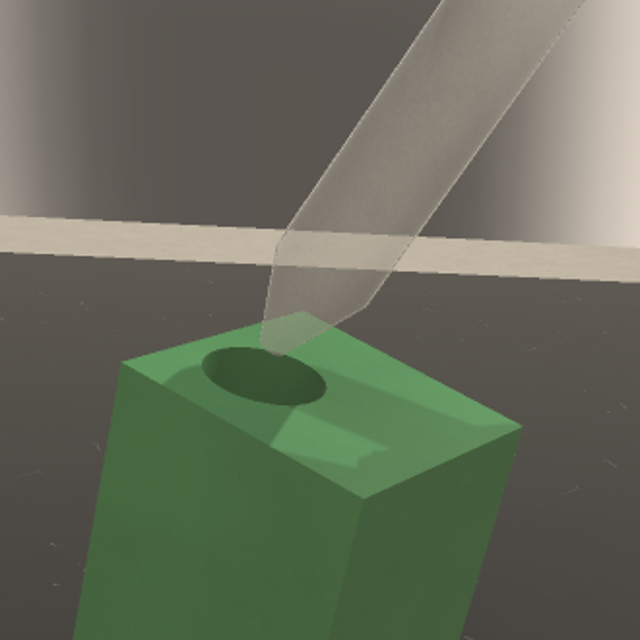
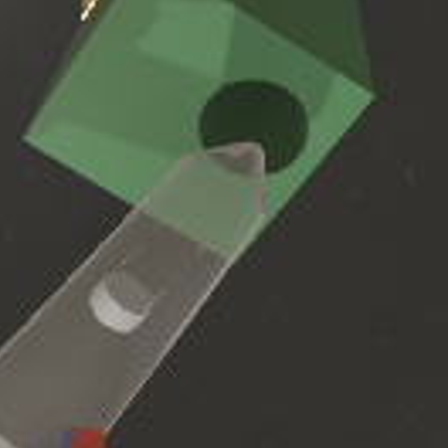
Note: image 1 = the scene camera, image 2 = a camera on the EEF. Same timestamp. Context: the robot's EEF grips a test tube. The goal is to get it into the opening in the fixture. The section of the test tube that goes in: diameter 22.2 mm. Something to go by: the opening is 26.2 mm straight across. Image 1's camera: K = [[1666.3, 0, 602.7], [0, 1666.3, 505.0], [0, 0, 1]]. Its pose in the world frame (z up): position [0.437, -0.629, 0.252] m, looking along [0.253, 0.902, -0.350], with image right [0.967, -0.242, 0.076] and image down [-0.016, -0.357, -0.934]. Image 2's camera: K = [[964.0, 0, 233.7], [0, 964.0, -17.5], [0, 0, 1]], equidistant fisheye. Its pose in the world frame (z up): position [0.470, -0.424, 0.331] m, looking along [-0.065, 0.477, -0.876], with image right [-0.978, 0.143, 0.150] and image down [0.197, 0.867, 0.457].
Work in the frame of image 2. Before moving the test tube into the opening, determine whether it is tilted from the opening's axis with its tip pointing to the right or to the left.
right

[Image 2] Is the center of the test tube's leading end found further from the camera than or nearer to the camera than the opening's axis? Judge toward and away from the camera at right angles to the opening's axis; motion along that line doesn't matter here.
further

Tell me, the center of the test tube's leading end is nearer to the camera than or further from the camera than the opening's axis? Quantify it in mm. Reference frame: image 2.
further, 3 mm

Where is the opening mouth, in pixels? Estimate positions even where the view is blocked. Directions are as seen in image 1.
(264, 375)

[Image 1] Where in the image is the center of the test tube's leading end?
(271, 347)

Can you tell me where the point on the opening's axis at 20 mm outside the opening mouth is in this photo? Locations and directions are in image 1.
(283, 288)

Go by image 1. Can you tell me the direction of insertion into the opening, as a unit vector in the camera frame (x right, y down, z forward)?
[-0.28, 0.85, 0.44]

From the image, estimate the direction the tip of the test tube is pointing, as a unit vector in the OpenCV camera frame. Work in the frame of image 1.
[-0.60, 0.73, 0.33]

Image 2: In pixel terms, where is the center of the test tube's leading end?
(252, 152)

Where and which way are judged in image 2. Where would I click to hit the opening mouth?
(253, 129)

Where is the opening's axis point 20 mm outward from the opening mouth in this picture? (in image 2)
(250, 173)

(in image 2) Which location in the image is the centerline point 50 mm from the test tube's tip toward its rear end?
(154, 272)

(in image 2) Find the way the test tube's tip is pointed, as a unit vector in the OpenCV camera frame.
[0.39, -0.32, 0.86]

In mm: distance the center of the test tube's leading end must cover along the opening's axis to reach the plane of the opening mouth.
5 mm

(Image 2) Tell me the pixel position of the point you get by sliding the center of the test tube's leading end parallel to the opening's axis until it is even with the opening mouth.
(253, 141)

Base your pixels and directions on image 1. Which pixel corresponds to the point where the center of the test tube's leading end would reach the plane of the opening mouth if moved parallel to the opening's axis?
(266, 369)
